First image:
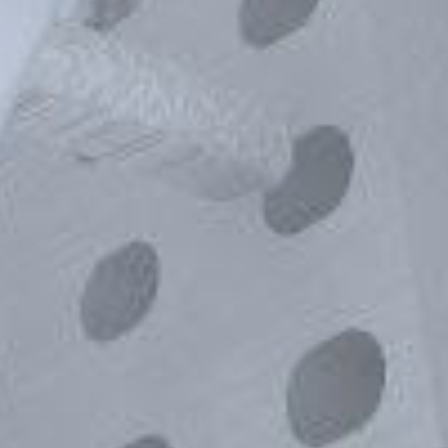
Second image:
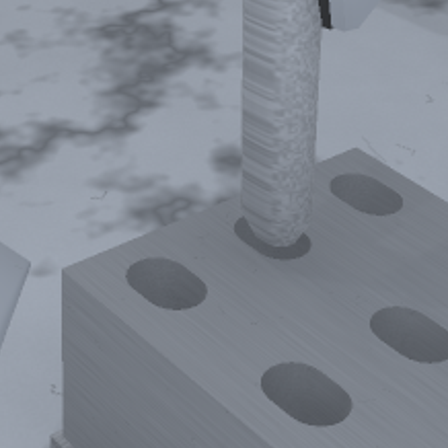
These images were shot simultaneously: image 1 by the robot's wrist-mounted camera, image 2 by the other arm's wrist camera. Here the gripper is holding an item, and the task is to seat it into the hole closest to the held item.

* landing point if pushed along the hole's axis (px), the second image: (273, 249)

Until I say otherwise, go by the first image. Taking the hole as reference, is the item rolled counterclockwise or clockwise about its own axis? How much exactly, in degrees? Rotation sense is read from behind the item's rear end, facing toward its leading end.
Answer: clockwise, 4°

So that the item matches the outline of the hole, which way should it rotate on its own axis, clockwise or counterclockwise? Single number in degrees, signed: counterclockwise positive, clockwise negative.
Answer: 4

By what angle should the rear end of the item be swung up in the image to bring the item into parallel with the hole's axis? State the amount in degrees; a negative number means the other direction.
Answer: -4

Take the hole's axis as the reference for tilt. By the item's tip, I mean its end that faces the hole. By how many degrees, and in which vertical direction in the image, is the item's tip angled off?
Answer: 4° down
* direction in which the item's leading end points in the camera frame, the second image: [0.01, 0.80, 0.60]
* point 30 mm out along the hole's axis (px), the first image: (65, 112)
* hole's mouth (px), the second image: (272, 235)

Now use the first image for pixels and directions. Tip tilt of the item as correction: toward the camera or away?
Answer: As correction, the tip should be tilted 6° toward the camera.

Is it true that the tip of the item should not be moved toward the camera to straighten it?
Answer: No
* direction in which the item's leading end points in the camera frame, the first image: [0.57, 0.35, 0.74]
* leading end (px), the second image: (275, 235)

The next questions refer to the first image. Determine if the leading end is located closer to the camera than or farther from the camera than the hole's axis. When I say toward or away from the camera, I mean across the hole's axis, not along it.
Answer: farther
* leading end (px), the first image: (266, 165)
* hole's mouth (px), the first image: (306, 180)
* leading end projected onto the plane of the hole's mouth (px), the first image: (284, 170)
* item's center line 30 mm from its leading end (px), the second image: (280, 51)
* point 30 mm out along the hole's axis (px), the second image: (296, 65)
